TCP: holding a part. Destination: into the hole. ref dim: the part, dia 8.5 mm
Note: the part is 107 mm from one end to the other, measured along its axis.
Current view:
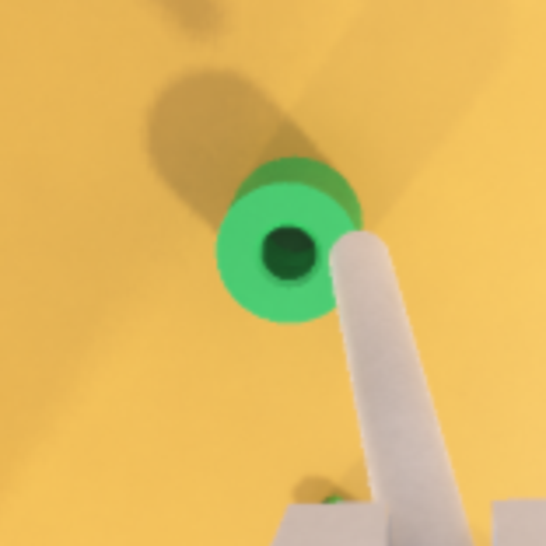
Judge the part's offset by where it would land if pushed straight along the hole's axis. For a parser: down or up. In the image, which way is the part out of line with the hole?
up

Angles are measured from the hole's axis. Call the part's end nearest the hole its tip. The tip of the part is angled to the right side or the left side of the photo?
It is angled to the left side.

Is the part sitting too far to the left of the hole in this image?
No

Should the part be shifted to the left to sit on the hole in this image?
Yes

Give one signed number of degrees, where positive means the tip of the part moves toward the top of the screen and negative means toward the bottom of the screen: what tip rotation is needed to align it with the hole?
-4
